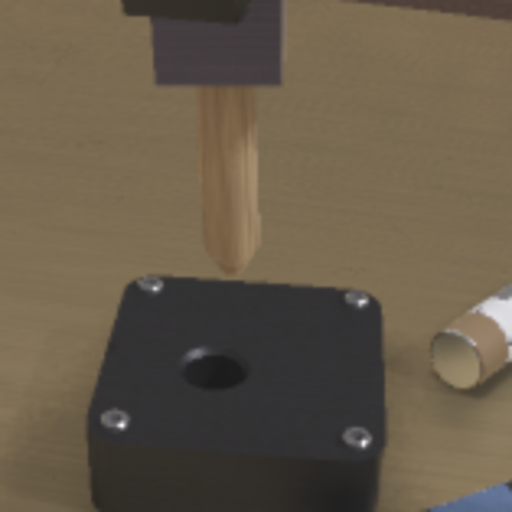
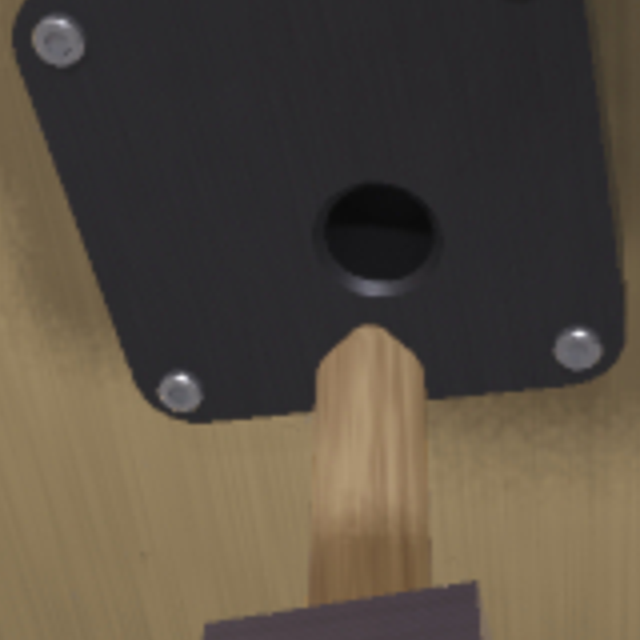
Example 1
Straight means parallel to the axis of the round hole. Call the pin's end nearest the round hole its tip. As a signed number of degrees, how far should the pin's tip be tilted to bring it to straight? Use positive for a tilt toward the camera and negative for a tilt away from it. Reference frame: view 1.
+5.2°

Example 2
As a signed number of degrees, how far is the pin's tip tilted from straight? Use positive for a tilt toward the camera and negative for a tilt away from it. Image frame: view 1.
-5.2°

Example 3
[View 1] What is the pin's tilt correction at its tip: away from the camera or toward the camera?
The tip needs 5.2° toward the camera.

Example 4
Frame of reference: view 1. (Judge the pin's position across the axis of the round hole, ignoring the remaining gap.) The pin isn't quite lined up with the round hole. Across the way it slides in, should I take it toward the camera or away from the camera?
away

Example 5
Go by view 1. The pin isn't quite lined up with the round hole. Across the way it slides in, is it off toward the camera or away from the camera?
toward

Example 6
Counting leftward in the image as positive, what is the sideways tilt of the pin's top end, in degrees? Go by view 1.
3.7°

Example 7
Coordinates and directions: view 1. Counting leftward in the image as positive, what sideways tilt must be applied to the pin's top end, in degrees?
-3.7°

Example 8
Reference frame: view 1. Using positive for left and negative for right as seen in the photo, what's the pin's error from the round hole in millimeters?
-2.9 mm

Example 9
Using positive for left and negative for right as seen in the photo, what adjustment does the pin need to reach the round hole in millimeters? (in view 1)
+2.9 mm

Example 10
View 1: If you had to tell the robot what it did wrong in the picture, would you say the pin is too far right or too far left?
I'd say it's too far right.
